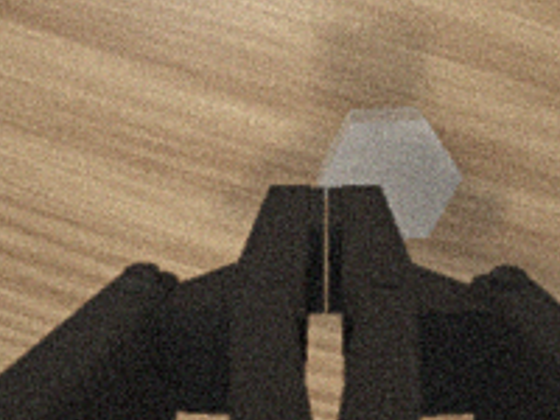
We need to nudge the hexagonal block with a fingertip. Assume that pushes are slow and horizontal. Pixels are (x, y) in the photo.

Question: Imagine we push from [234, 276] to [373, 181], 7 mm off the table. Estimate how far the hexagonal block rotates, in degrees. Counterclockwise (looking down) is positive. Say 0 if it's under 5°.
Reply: 0
